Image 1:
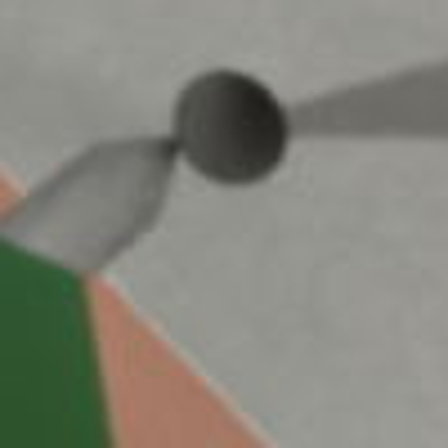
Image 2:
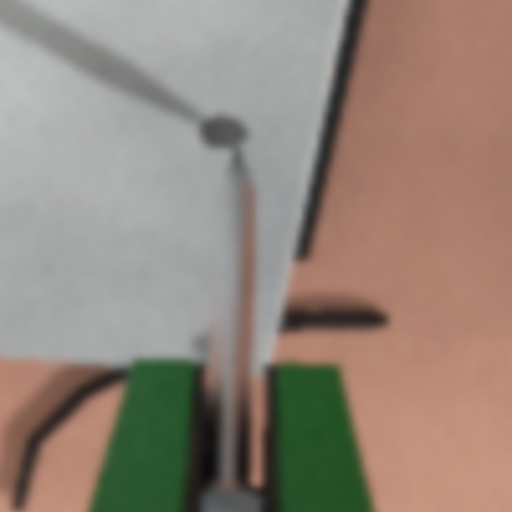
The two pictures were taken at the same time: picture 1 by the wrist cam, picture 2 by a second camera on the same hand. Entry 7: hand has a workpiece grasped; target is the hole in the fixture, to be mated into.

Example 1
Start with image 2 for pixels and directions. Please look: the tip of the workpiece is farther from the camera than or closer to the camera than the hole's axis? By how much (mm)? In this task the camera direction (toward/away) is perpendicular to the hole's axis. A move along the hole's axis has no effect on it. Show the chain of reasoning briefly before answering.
Image 2: leading end at [238, 149], hole at [222, 132]
Image 1: leading end at [174, 141], hole at [229, 128]
Let g be the gap along the axis, d the offset away from image 2's camera, and s the offset to the right in image 2
s ≈ 1.8 mm
In image 2 it looks 1.8 mm out along the axis: 0.75 g + 0.66 d = 1.8
In image 1 it looks -1.3 mm across the axis (down is positive): -0.99 d + 0.11 s = -1.3
Solving: g = 1.1 mm, d = 1.5 mm
So: 1.5 mm farther
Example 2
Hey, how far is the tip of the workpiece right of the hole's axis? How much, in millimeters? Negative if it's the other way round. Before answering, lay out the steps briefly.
Leading end at [238, 149], hole at [222, 132]
Gap along the axis ≈ 1.1 mm
Pushed straight in, it lands at [238, 141]
Its miss has a component of 15.9 px right
Scale that way ≈ 8.8 px/mm
Offset = 15.9 / 8.8 = 1.8 mm
So: 1.8
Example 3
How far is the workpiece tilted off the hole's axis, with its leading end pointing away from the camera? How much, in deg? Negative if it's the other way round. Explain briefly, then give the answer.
If it were straight, the workpiece would be seen about 49° from end-on
It's seen about 50° from end-on
Its tail end leans 50 - 49 = 1° farther from the camera, so its leading end points closer to the camera
So: -1
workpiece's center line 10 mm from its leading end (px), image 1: [90, 211]
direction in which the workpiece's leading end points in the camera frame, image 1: [0.48, -0.33, 0.82]
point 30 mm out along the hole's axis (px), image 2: [215, 352]
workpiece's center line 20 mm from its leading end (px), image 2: [234, 293]
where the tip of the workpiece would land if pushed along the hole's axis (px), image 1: [183, 133]
